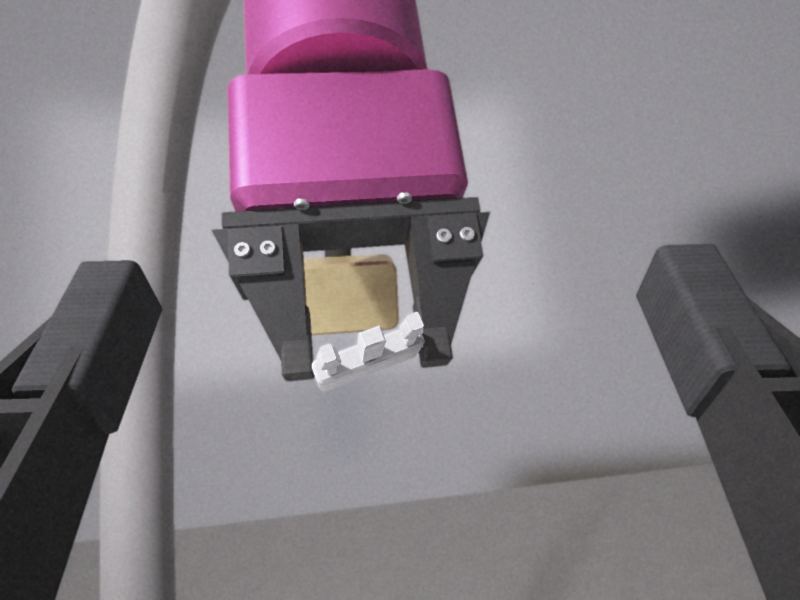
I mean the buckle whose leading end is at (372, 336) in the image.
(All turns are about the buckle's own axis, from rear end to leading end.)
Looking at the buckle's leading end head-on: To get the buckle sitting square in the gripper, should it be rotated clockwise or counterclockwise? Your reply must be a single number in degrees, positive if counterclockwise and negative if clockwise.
-15
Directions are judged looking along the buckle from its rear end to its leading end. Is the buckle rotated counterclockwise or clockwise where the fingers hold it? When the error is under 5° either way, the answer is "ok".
Clockwise
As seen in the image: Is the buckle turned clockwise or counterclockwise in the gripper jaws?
Counterclockwise
